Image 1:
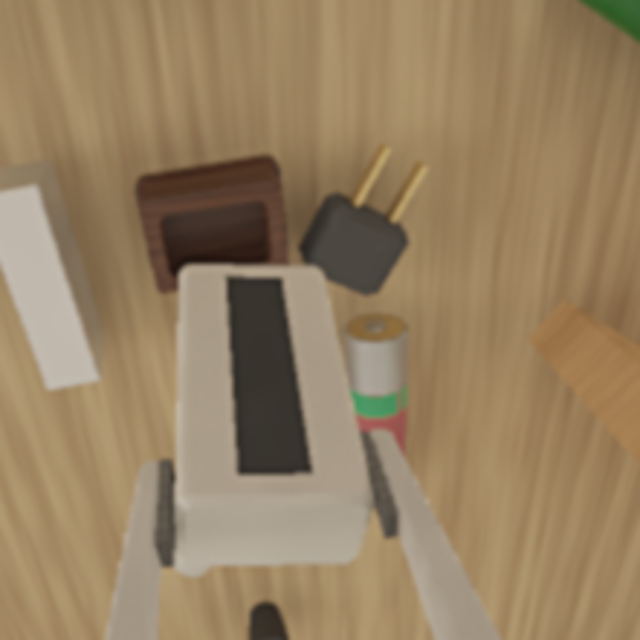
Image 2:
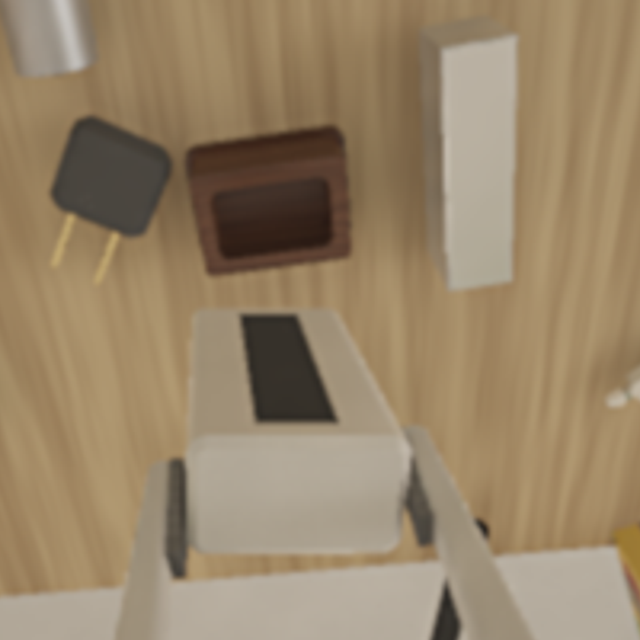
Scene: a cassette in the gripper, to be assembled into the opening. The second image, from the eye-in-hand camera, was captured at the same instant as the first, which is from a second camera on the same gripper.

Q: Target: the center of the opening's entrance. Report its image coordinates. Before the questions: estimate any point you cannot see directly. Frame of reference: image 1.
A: (216,240)
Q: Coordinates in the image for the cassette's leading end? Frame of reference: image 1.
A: (249,298)
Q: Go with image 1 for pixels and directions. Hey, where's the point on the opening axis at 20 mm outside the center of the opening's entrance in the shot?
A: (221,266)
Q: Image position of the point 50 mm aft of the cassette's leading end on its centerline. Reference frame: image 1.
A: (266,475)
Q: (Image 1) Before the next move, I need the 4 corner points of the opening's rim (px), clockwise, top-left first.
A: (157,216), (266,198), (273,262), (169,279)
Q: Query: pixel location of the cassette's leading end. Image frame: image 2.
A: (264,349)
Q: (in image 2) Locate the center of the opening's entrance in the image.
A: (272,219)
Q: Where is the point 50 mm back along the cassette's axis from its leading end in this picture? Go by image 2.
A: (289,459)
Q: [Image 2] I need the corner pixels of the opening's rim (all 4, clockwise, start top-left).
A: (208,193), (329,175), (334,245), (220,261)
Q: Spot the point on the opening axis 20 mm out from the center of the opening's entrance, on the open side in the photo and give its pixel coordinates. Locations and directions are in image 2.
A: (276,251)
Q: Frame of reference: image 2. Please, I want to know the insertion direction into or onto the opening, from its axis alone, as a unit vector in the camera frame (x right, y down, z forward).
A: [-0.02, -0.57, 0.82]
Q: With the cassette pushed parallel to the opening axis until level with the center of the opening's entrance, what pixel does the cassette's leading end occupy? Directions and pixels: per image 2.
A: (257,244)
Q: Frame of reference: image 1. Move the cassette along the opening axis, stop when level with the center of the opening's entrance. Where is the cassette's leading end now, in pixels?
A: (230,216)
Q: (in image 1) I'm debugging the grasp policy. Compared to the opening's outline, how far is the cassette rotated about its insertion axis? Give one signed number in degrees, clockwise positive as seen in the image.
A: 9.7°
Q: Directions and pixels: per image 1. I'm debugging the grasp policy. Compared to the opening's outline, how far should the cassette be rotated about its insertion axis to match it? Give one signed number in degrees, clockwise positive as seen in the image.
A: -9.7°
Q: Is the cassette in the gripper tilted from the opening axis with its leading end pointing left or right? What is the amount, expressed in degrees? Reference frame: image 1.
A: right, 4.0 degrees
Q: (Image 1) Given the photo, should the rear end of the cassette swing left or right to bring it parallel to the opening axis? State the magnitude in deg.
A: right, 4.0 degrees
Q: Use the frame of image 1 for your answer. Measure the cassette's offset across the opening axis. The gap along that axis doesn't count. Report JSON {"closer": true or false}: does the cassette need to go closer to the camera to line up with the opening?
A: {"closer": false}
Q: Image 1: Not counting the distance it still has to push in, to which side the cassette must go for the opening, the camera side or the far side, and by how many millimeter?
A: To the far side, 5.9 mm.
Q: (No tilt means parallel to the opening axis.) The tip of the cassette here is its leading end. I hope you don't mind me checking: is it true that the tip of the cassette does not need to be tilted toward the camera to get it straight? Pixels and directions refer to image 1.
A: Yes
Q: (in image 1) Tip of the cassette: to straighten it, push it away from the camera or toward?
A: Away
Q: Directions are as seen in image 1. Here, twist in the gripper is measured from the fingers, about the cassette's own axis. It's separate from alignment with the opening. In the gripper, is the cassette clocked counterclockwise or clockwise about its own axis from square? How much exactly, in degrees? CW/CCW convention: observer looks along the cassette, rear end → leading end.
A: clockwise, 9.7 degrees
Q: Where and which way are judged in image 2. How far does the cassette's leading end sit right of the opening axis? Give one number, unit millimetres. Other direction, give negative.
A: -4.7
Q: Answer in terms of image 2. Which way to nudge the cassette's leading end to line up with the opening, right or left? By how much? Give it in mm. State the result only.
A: right, 4.7 mm
